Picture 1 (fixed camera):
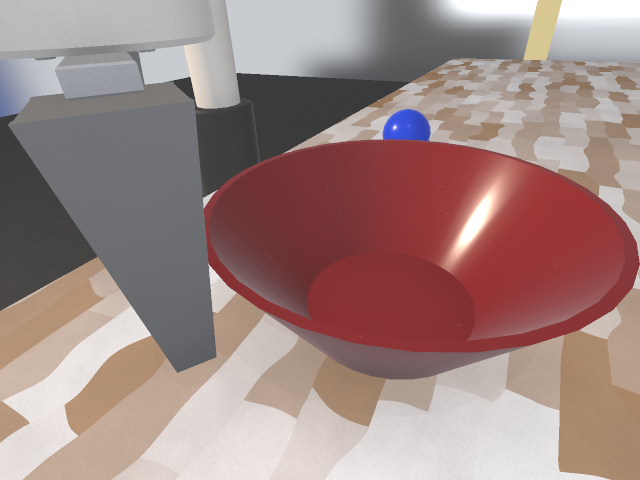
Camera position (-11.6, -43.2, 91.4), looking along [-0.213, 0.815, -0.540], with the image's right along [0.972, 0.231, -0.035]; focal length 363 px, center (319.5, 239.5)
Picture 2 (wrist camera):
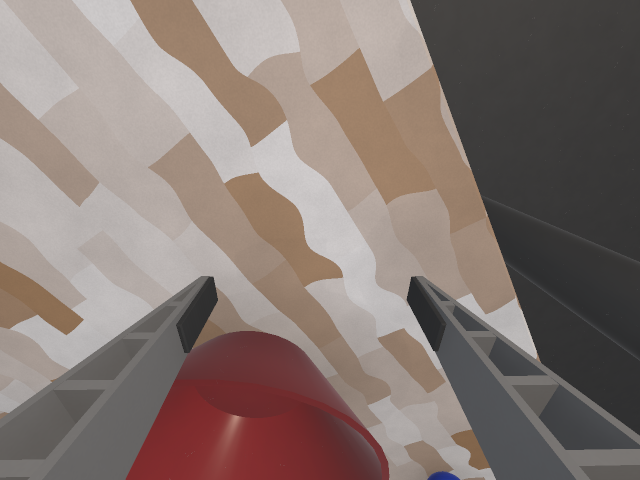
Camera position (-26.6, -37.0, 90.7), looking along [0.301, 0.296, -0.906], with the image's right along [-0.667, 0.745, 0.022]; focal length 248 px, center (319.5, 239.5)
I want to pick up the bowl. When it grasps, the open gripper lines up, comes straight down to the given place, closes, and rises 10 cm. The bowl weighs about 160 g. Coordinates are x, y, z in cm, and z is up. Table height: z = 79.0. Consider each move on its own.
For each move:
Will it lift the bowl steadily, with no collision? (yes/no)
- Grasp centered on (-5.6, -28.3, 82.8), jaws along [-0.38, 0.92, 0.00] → no
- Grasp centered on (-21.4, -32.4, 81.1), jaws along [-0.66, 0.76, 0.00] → no
